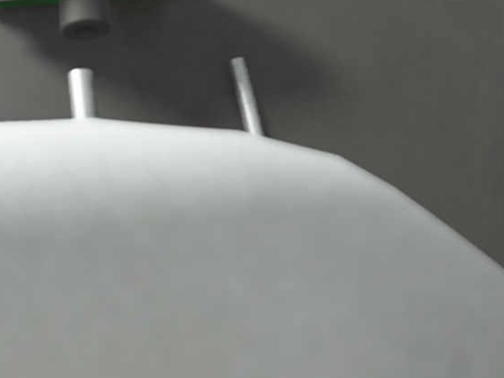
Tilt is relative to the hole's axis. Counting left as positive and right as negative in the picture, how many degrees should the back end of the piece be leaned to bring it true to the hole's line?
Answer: 2°
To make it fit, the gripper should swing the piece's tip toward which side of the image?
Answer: Right
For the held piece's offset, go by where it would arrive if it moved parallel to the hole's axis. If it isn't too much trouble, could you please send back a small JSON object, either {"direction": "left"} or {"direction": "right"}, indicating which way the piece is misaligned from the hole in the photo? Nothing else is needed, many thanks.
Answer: {"direction": "left"}
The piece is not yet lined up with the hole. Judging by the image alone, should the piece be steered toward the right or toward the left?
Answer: Toward the right
